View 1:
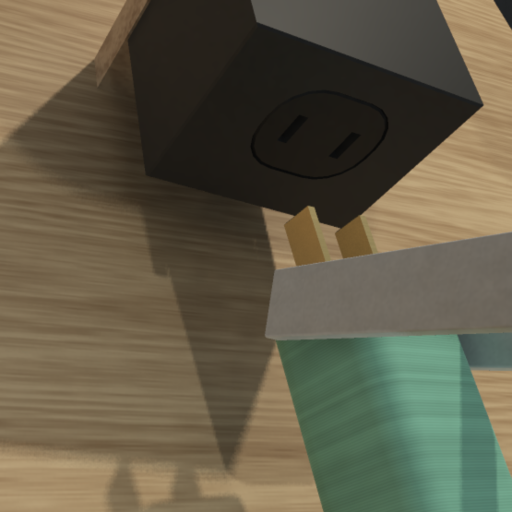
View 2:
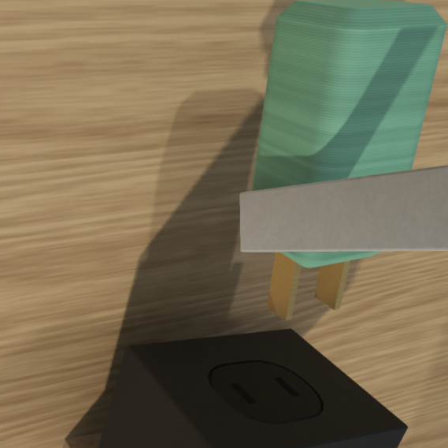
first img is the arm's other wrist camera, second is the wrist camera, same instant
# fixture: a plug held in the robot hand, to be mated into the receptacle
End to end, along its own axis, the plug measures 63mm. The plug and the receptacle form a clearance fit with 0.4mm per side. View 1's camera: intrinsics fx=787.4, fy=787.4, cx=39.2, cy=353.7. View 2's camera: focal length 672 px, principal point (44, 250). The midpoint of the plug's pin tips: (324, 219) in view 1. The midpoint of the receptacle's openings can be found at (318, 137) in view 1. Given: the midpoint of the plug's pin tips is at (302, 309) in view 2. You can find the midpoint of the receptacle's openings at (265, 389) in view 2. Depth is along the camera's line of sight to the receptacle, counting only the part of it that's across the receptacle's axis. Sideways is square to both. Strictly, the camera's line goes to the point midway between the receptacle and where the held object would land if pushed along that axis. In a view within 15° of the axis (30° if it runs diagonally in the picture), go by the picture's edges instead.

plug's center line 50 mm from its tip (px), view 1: (410, 484)
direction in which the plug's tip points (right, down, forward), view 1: [-0.14, -0.91, 0.39]
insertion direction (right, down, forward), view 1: [-0.03, -0.86, 0.51]
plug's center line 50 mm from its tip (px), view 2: (347, 75)
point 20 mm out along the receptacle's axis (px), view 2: (294, 315)
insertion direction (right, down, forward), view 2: [-0.17, 0.88, 0.44]
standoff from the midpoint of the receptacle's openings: 20.7 mm
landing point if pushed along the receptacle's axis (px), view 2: (272, 385)
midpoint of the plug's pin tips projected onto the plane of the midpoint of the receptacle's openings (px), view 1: (301, 137)
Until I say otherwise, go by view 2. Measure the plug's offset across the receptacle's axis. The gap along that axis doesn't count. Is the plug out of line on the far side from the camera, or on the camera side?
On the far side from the camera, 3.2 mm.
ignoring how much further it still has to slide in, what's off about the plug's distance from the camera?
it's too far
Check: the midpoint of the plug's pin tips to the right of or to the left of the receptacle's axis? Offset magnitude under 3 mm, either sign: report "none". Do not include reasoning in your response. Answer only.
none
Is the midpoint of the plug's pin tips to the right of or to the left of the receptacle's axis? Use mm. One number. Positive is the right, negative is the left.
1.0
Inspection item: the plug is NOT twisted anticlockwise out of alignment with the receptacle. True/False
True
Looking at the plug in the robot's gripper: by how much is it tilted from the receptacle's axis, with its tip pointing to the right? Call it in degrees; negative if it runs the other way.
9
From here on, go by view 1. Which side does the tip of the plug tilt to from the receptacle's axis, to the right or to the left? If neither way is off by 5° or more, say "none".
none
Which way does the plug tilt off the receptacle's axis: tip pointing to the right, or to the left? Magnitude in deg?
left, 2°
